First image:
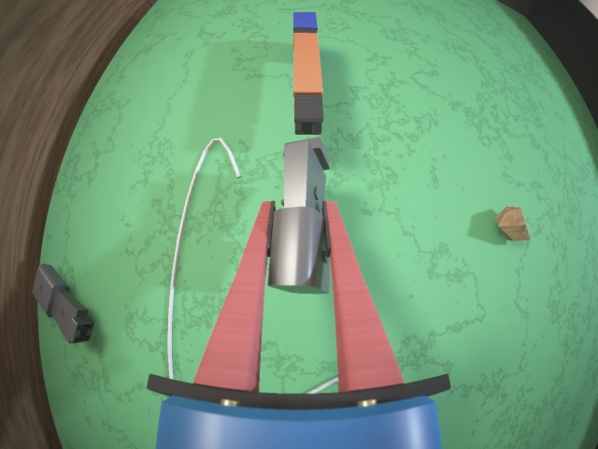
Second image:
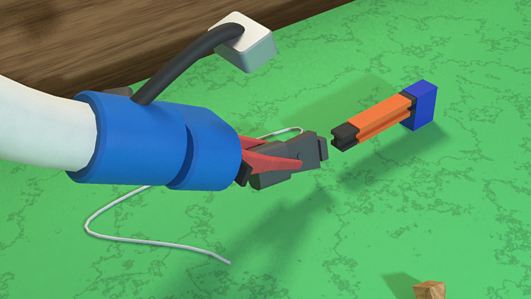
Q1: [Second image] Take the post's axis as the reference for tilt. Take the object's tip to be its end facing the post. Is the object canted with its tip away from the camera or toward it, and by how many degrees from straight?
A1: Tip away from the camera, 3°

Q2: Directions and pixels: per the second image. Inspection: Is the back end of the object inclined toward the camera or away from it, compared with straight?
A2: The back end is inclined 3° toward the camera.

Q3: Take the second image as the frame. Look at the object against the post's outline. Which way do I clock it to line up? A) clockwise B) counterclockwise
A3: A

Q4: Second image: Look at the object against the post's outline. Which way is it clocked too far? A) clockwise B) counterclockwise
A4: B

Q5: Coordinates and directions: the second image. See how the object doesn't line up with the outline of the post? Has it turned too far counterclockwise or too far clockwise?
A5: counterclockwise

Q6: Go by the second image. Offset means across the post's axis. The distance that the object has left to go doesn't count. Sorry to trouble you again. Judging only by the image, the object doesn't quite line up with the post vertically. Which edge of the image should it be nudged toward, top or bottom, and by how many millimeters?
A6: Bottom, 3 mm

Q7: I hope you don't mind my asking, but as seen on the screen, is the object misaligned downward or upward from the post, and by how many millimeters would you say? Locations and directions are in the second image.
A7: Upward, 3 mm

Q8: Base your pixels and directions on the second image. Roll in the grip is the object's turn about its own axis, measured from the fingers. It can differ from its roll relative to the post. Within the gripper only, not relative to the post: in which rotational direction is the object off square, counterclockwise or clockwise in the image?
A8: Counterclockwise

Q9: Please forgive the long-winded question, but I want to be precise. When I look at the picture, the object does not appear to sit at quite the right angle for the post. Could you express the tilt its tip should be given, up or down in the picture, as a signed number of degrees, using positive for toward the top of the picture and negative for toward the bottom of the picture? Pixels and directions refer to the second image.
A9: +8°

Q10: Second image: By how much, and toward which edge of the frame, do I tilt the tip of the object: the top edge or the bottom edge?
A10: 8° toward the top edge

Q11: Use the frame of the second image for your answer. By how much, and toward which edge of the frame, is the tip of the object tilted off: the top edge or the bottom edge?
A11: 8° toward the bottom edge
